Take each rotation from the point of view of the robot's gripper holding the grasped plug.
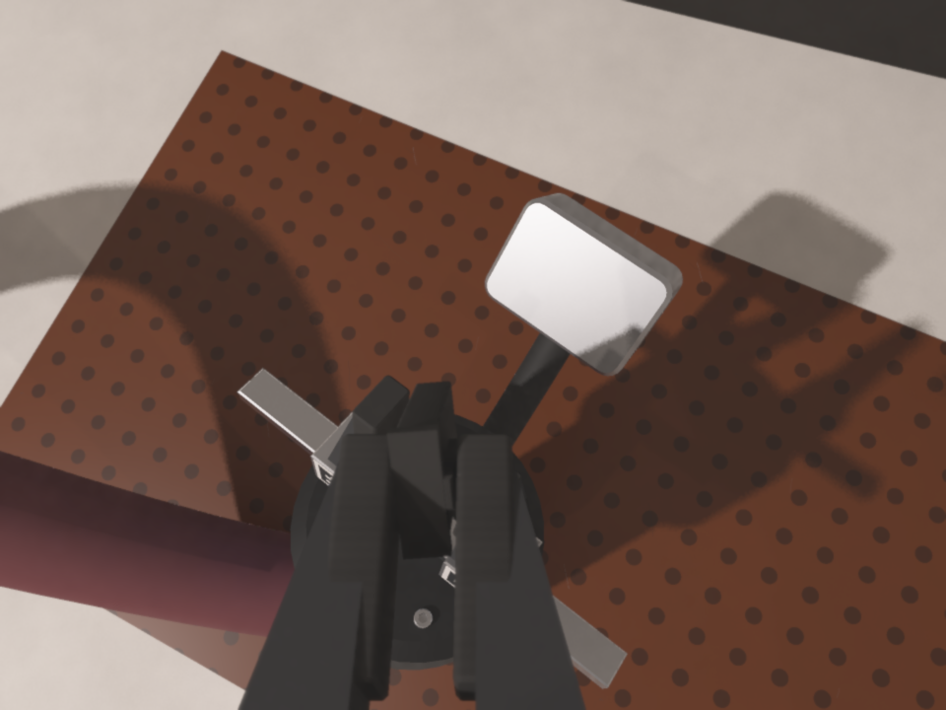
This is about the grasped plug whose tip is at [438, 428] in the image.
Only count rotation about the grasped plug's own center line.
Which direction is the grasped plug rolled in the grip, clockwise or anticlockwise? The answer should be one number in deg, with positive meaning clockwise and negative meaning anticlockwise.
-5
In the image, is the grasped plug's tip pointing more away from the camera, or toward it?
Away
